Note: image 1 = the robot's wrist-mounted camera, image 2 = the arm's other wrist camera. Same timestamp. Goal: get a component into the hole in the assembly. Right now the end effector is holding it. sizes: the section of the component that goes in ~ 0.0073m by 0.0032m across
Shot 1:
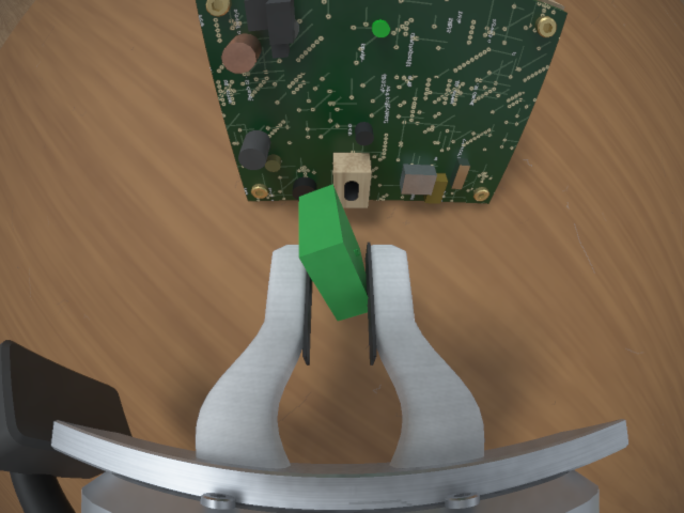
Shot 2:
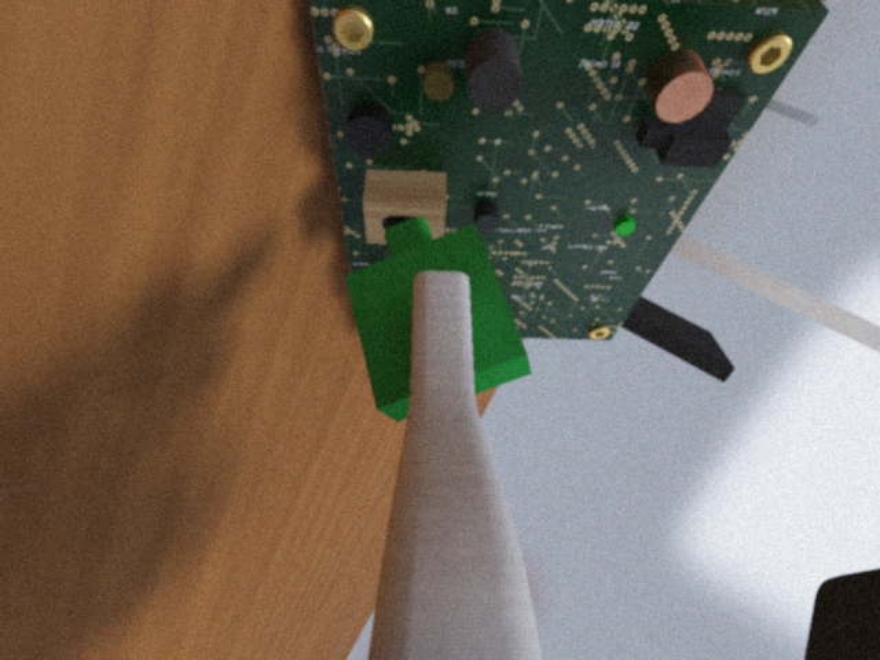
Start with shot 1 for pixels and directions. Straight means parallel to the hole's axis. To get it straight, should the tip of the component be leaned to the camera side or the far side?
Lean it 16° to the camera side.

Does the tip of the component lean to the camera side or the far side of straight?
It leans to the far side, by 16°.

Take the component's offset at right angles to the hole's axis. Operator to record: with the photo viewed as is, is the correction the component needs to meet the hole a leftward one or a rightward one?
Rightward

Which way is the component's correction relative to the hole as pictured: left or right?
Right

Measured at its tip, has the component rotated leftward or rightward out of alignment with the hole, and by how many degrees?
Leftward, 6°

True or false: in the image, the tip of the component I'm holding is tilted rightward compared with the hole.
False

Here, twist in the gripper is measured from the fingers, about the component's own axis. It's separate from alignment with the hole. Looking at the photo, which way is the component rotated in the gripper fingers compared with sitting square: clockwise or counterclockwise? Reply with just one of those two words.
counterclockwise

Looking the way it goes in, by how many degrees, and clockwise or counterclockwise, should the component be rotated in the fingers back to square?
It should be rotated 20° clockwise back to square.

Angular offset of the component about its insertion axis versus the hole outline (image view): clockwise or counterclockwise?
counterclockwise

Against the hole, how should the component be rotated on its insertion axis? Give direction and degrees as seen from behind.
Clockwise 19°

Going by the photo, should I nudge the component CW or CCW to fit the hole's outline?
Nudge it 19° CW.
